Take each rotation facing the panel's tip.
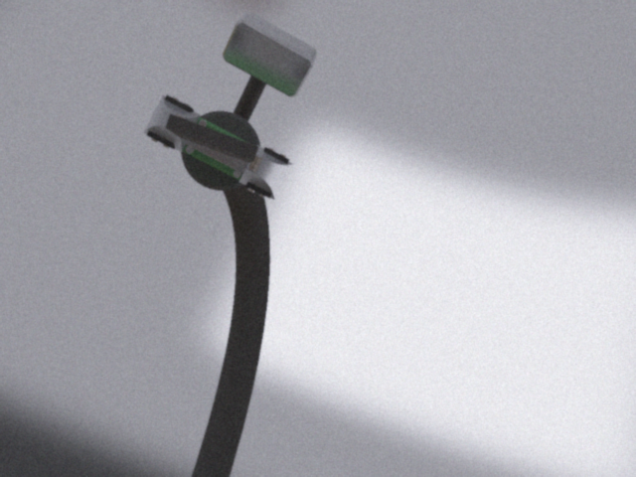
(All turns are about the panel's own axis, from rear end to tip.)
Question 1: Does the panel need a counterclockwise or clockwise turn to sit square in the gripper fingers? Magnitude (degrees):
7° clockwise

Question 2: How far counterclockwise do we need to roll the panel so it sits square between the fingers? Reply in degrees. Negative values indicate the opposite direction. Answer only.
-7
